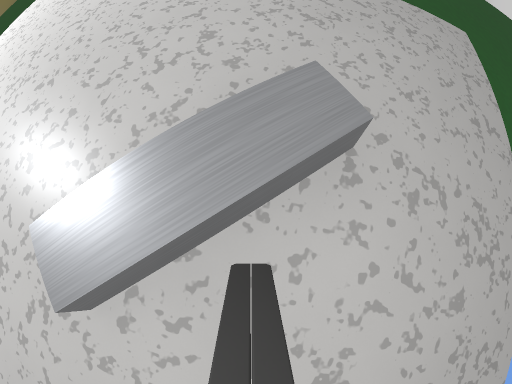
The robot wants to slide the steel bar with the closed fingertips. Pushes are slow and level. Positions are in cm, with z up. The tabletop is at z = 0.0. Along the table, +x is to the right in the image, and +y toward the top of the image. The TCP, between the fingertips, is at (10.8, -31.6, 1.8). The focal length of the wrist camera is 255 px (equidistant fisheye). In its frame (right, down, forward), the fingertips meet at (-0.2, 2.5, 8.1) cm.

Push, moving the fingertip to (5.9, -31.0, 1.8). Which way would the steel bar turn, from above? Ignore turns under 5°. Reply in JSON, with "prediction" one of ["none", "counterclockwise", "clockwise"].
{"prediction": "clockwise"}

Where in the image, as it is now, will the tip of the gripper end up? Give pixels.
(118, 242)

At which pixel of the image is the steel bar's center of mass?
(196, 181)
